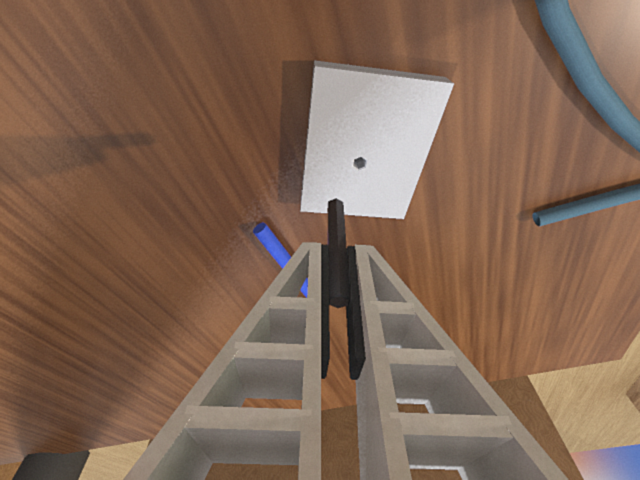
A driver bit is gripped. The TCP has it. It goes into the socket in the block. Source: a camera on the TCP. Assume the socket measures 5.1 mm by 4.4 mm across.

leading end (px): (335, 204)
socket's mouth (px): (359, 163)
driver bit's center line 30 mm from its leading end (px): (339, 302)
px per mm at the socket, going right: 2.8
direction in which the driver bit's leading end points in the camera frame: [0.01, -0.69, 0.72]
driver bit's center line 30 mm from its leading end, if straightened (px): (347, 298)
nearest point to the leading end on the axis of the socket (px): (378, 230)
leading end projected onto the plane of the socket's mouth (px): (326, 140)
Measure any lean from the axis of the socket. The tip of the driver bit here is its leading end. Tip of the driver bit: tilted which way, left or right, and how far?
3° to the right
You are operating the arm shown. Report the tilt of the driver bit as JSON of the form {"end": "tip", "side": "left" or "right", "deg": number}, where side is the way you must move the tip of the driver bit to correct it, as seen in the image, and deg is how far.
{"end": "tip", "side": "left", "deg": 3}
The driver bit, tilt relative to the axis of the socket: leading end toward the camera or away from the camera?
toward
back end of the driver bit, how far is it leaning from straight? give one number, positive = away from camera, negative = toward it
+2°
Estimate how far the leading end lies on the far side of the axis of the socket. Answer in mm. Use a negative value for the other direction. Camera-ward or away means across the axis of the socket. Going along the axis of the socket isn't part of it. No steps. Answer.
-11.7
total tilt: 4 deg
